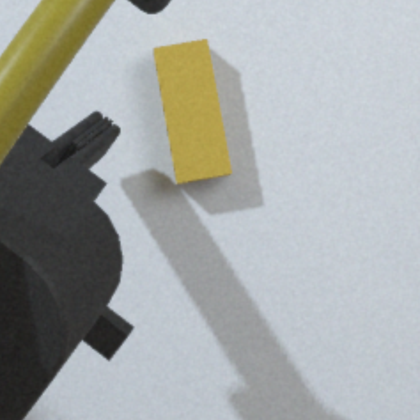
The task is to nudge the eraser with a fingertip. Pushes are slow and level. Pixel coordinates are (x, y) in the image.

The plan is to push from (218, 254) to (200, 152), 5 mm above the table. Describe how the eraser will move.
It slides along with almost no turn.
